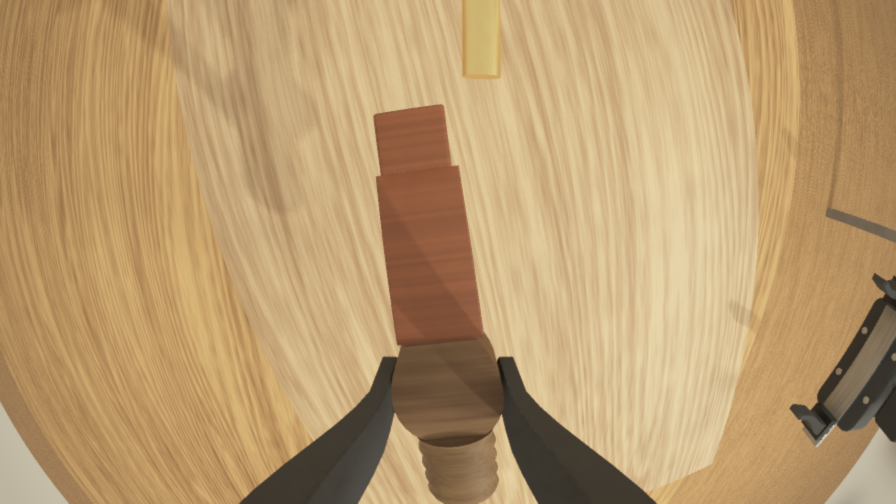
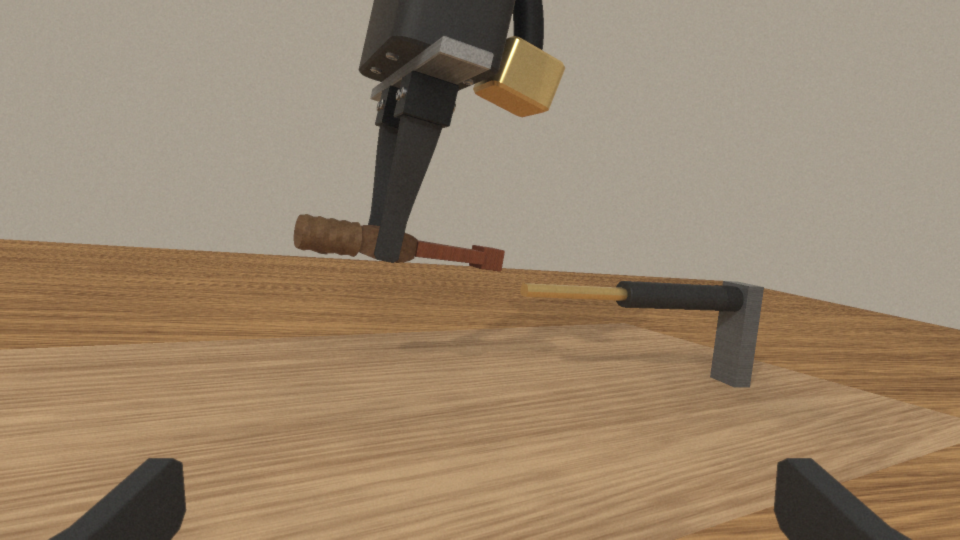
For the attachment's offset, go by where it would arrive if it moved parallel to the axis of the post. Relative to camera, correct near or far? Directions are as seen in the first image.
Far
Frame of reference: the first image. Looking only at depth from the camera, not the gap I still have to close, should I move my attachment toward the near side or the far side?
Toward the far side.
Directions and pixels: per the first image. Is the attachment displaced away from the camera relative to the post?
No
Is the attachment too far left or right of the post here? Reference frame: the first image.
left
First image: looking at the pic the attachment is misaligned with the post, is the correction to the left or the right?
to the right
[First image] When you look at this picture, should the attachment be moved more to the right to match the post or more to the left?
right
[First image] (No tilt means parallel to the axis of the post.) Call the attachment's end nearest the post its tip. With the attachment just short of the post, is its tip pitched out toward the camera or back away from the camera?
Back away from the camera
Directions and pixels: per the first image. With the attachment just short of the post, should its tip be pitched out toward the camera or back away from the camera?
Out toward the camera
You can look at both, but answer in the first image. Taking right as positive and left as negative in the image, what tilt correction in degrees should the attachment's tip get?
7°
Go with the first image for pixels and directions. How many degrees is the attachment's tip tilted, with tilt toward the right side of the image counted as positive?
-7°
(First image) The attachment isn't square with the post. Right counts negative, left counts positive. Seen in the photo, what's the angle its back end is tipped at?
-7°
